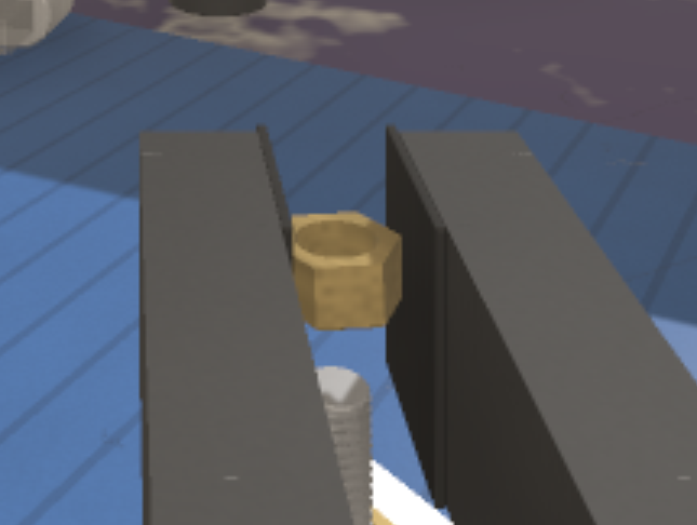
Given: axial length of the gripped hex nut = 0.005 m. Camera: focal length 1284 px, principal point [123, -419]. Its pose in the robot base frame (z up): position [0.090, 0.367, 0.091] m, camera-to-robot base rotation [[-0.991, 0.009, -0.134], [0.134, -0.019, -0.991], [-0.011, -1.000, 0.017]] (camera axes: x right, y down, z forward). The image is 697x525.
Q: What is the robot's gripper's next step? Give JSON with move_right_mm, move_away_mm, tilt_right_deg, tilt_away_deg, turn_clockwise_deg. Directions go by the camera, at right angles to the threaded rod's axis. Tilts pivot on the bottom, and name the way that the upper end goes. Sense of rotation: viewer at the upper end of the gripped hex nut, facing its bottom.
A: {"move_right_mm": -0.4, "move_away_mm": -0.5, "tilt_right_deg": 2, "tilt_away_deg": -2, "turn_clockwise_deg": 0}
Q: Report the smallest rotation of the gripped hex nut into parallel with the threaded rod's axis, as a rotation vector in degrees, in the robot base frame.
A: [-2, -1, 0]
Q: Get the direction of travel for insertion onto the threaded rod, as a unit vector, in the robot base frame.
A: [0.00, 0.00, -1.00]
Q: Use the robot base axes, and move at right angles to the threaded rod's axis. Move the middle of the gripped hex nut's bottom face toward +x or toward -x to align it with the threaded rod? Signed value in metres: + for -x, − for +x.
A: -0.0005
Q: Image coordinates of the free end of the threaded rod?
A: [335, 385]
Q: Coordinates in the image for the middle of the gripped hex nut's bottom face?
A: [338, 301]
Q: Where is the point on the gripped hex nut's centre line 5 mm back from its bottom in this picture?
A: [335, 239]
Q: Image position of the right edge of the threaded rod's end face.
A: [370, 388]
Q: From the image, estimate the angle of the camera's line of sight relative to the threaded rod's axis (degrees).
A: 59
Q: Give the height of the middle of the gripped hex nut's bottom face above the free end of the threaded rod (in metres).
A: 0.0068
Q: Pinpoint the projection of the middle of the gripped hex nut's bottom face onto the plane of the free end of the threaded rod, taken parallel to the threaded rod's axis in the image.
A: [339, 382]
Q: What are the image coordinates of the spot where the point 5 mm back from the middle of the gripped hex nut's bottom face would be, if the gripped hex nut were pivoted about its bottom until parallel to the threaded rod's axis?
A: [337, 240]
